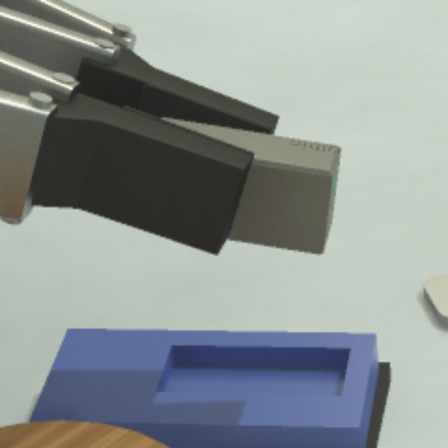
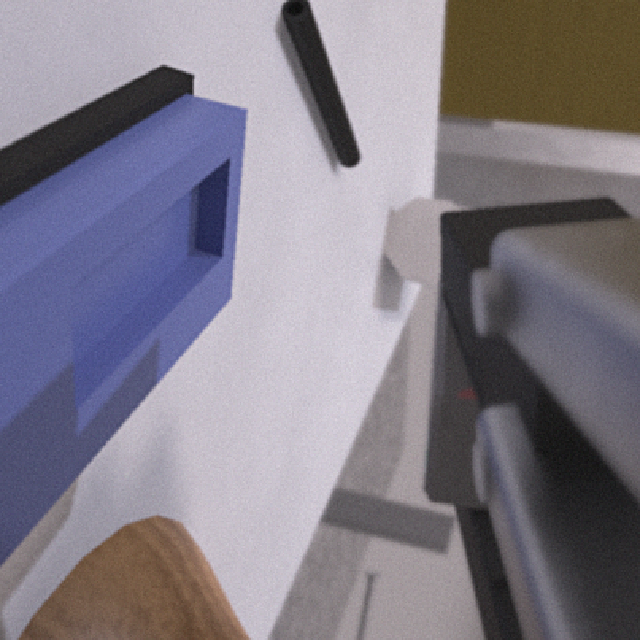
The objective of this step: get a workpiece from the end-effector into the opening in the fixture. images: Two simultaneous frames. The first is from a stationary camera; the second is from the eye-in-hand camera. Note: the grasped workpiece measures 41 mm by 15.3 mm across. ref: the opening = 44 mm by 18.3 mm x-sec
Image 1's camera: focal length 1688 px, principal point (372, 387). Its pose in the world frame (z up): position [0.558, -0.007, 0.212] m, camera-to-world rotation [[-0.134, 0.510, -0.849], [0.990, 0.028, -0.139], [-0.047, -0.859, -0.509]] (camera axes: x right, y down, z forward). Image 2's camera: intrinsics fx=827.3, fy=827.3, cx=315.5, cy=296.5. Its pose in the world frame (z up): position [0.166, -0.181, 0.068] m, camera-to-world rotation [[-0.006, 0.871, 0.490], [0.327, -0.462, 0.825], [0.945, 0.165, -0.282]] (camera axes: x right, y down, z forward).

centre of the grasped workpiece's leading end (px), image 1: (236, 226)
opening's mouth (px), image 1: (254, 369)
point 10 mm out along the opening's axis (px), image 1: (249, 335)
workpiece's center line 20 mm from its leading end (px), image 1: (244, 145)
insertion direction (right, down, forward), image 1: [0.06, 0.78, 0.62]
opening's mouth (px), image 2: (161, 269)
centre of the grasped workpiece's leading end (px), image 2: (434, 345)
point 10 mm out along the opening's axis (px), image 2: (226, 289)
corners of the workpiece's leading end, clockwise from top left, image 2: (443, 232), (433, 396), (423, 490), (435, 310)
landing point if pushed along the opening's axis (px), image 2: (161, 263)
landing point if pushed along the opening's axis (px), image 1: (255, 367)
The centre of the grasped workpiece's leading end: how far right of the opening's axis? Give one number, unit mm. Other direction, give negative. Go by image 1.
0.3
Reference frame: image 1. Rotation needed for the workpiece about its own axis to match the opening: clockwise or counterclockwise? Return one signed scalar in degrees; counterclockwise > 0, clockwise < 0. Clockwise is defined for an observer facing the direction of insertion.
0
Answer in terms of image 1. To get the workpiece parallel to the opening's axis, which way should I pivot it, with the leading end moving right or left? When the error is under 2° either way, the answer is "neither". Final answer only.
right
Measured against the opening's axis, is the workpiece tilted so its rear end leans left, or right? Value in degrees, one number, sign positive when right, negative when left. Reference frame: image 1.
11
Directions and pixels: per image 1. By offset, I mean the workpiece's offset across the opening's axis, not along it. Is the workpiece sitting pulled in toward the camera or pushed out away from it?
Pushed out away from the camera, 1.0 mm.
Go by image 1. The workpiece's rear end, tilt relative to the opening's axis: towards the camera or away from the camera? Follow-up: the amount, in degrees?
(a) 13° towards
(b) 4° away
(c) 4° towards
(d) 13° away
b
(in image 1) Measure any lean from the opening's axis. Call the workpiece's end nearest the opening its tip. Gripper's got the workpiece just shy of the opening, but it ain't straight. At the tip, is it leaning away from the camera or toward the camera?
Toward
